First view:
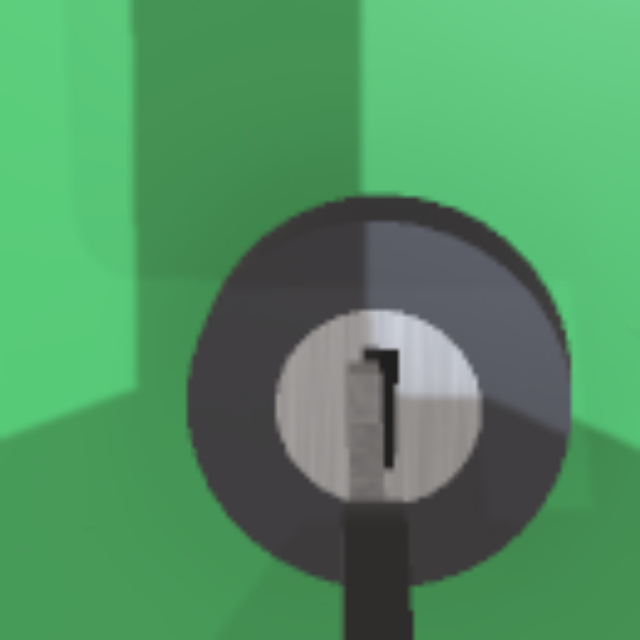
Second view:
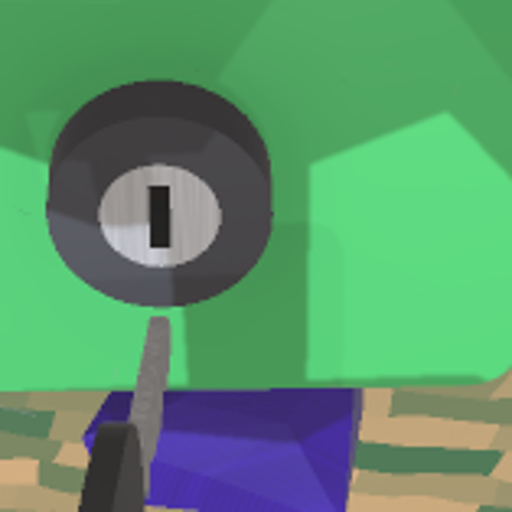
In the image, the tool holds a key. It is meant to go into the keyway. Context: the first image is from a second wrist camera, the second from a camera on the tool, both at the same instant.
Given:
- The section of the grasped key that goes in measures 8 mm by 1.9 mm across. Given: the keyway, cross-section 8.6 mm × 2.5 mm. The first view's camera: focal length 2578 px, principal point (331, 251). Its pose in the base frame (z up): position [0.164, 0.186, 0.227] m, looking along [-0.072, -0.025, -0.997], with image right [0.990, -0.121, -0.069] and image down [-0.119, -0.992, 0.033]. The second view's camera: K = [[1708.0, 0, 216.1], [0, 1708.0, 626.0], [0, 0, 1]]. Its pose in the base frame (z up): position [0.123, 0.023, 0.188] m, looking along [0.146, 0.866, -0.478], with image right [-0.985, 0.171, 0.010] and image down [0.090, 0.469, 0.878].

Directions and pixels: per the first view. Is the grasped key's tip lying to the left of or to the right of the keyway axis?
Left
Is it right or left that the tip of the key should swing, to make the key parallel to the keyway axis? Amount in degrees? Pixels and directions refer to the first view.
Right, 6°
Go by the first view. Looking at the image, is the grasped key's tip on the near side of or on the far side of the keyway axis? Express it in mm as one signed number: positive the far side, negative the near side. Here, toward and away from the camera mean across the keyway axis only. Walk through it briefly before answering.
The first view: tip at (363, 379), keyway at (378, 408)
The second view: tip at (162, 333), keyway at (159, 217)
Let g be the gap along the axis, d the offset away from the first view's camera, and s the offset to the right in the first view
s ≈ -1.3 mm
In the first view it looks -1.6 mm out along the axis: 0.32 g + 0.95 d + 0.01 s = -1.6
In the second view it looks 12.9 mm out along the axis: 0.58 g - 0.81 d - 0.08 s = 12.9
Solving: g = 13.4 mm, d = -6.2 mm
Answer: -6.2
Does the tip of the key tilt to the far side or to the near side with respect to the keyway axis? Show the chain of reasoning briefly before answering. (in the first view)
If it were straight, the key would be seen about 18° from end-on
It's seen about 26° from end-on
Its rear end leans 26 - 18 = 8° to the far side, so its tip points to the near side
Answer: Near side
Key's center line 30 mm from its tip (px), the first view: (370, 638)
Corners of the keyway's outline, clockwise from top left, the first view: (361, 347), (398, 349), (394, 469), (357, 467)
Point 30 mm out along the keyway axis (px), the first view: (347, 573)
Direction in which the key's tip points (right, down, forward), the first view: [0.00, -0.40, 0.92]
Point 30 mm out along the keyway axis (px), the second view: (155, 387)
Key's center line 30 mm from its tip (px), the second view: (133, 486)
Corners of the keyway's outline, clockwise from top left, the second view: (147, 185), (169, 185), (171, 247), (150, 247)
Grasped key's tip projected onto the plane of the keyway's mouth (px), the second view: (164, 261)
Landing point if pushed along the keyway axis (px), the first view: (376, 319)
